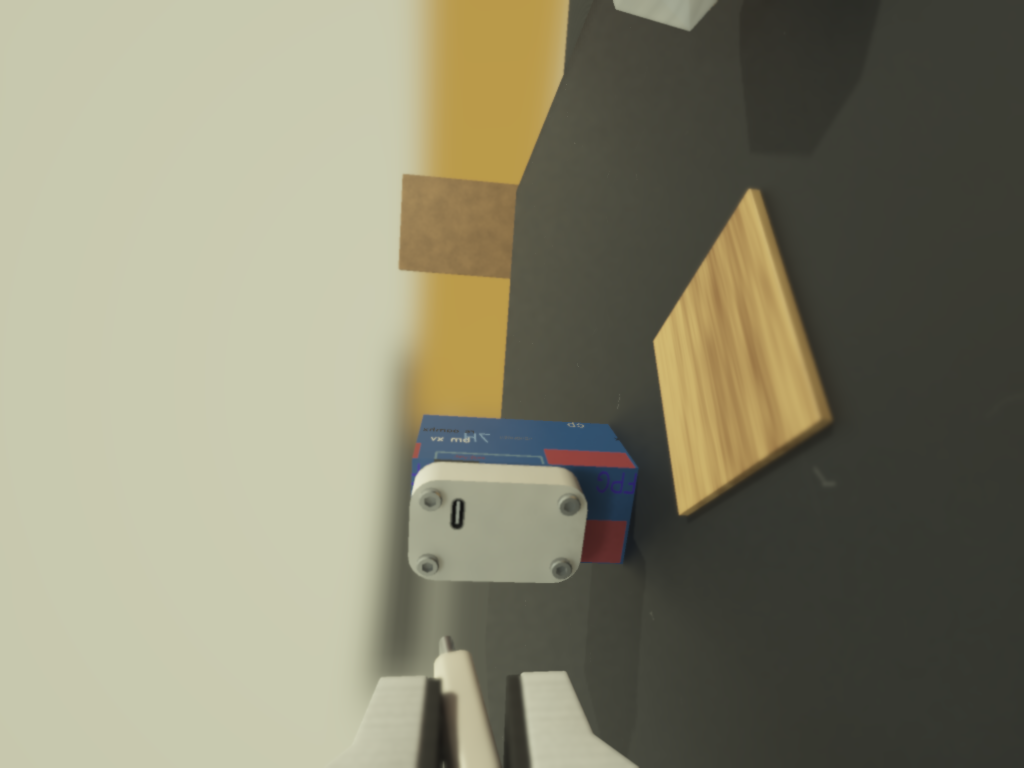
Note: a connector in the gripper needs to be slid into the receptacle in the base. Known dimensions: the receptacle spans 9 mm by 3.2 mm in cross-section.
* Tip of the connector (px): x=445, y=652
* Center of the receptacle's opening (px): x=457, y=514
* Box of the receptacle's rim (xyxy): [451, 499, 464, 528]
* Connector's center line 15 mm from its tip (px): x=461, y=722
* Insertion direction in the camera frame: [-0.07, -0.28, 0.96]
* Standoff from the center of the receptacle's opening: 44.9 mm
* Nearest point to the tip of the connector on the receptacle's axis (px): x=451, y=637
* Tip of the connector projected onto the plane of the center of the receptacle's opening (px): x=453, y=525
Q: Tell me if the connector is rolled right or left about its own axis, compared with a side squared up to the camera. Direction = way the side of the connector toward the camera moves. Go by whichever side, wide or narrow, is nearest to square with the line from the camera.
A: Right
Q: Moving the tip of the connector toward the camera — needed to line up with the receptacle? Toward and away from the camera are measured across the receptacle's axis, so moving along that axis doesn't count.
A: Yes
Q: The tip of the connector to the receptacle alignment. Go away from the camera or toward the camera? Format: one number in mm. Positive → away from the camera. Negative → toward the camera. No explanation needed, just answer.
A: -3.4
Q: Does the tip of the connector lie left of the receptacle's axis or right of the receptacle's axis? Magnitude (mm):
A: 0.9 mm left
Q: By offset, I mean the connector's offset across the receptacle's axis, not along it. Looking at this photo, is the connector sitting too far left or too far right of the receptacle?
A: It's sitting too far left.
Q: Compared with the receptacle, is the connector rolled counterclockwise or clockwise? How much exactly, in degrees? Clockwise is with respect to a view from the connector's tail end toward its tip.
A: 2.9 degrees counterclockwise
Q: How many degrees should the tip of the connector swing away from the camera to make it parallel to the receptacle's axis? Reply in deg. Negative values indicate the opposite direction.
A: +1.3
